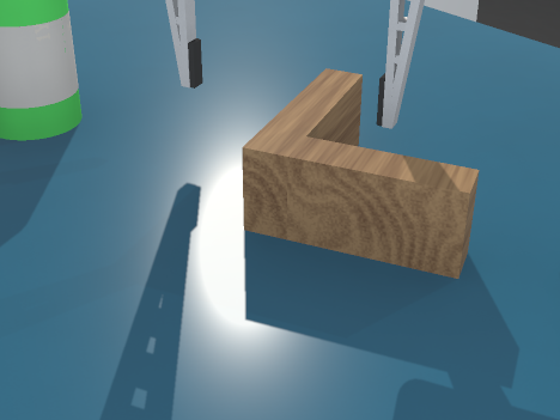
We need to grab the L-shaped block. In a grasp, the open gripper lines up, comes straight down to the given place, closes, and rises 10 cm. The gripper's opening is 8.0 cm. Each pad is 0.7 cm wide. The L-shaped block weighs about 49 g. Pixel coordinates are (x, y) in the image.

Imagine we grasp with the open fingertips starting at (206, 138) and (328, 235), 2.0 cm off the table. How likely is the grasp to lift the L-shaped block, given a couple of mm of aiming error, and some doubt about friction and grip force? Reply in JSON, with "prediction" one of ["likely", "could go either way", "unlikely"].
{"prediction": "unlikely"}
